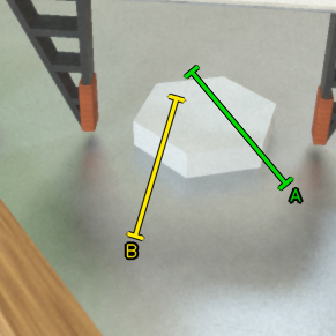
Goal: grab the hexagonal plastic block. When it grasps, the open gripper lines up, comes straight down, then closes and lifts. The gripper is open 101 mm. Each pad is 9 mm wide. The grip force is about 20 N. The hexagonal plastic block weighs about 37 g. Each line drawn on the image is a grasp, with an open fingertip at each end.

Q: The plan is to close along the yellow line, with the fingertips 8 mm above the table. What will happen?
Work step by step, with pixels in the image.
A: Open fingertips: (135, 236) and (176, 98)
Way in: a finger hits the hexagonal plastic block at (189, 85).
Answer: A finger hits the hexagonal plastic block on the way in.
